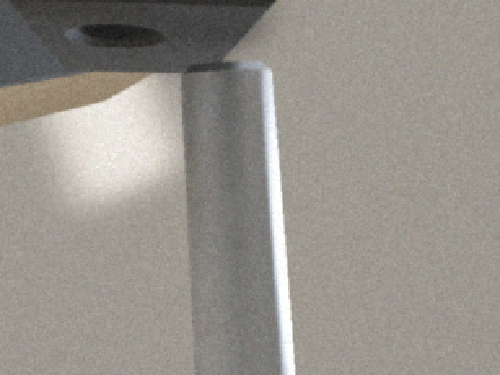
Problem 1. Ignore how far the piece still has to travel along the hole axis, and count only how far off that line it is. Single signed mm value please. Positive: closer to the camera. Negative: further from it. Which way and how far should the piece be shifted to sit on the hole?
-1.2
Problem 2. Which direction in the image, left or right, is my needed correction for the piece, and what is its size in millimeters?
Left, 12.0 mm
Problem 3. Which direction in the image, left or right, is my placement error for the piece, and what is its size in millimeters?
Right, 12.0 mm
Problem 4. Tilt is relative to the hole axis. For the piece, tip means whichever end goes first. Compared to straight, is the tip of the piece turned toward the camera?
Yes
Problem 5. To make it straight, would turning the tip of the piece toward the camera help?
No
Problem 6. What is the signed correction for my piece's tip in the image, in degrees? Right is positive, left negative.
3.3°
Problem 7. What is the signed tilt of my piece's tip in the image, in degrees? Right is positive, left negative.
-3.3°
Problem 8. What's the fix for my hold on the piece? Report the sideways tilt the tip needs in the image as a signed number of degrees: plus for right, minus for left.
3.3°
